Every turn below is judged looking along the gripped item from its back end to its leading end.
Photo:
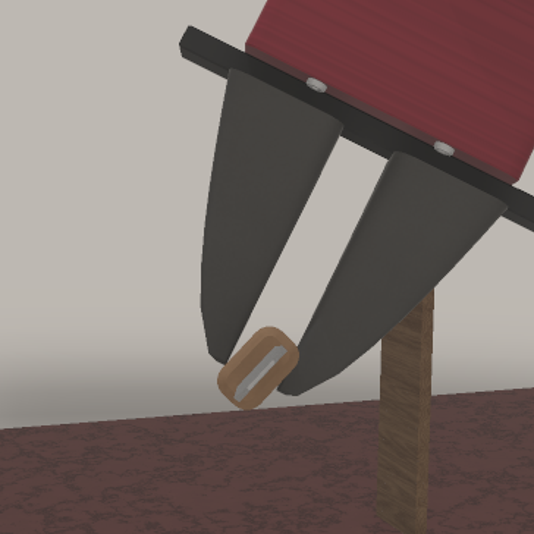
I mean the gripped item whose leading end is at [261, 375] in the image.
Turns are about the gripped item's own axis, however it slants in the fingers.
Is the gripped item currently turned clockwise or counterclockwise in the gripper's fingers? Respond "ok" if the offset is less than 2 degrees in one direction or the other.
Counterclockwise
